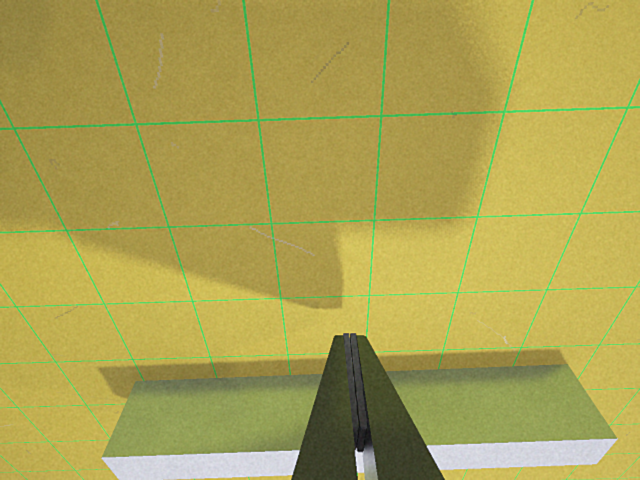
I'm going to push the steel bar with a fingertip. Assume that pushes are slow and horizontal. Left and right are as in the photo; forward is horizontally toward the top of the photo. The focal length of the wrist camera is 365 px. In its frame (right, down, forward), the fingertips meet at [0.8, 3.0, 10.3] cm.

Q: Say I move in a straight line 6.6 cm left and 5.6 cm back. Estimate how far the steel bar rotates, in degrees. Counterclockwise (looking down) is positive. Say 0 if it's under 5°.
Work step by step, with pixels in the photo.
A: The push goes from [348, 345] to [163, 447].
In the photo, it goes mostly left.
The center of mass is at [353, 420].
The push's line passes above the center of mass.
Pushing left, above the center of mass, turns it counterclockwise.
Answer: 15

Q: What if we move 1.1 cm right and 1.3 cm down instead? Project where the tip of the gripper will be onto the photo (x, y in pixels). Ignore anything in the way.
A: [381, 309]
